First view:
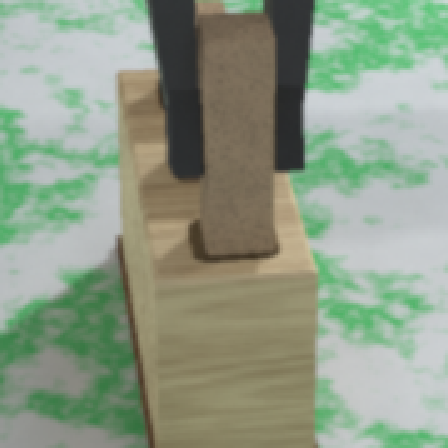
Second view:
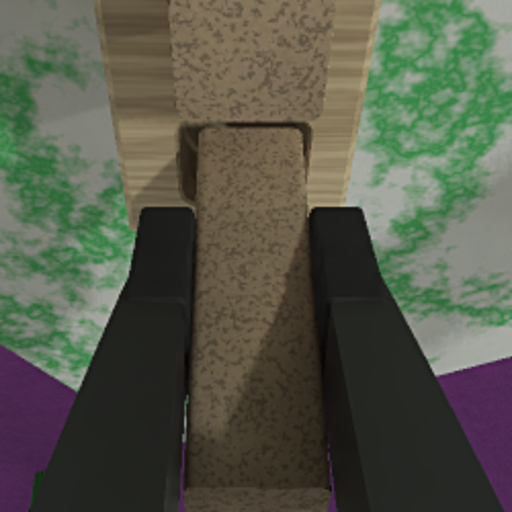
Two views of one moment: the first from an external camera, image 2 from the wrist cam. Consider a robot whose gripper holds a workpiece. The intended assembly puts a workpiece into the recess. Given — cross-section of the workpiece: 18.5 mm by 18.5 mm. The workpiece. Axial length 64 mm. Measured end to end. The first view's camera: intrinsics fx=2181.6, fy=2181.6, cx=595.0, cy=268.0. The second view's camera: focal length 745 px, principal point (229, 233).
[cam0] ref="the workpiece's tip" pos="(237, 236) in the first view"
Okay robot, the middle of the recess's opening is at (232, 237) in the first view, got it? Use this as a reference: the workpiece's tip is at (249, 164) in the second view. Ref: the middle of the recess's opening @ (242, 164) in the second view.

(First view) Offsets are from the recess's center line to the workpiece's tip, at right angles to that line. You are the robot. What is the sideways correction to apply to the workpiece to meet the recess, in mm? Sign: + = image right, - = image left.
-1.2 mm
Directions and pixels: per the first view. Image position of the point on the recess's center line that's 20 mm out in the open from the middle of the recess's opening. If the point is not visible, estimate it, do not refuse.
(232, 175)
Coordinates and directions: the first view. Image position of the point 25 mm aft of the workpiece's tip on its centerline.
(236, 158)
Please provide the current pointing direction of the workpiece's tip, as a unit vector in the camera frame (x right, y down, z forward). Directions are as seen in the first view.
[-0.08, 0.85, 0.52]
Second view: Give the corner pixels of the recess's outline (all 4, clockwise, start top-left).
(176, 116), (311, 116), (301, 206), (183, 206)
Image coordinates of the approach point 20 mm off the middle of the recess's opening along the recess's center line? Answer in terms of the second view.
(244, 248)
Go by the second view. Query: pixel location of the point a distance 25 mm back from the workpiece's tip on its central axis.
(251, 272)
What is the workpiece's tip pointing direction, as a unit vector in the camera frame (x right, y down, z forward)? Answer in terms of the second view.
[0.00, -0.77, 0.64]
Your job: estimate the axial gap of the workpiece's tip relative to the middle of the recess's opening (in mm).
0.2
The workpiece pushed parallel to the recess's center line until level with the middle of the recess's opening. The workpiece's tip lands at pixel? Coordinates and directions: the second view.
(249, 163)
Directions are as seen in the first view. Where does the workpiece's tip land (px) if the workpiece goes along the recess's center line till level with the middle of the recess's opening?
(237, 237)
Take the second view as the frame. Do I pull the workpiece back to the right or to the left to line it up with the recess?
left
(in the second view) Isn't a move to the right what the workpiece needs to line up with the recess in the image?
No
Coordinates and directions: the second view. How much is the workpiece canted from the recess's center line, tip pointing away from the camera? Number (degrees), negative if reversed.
0
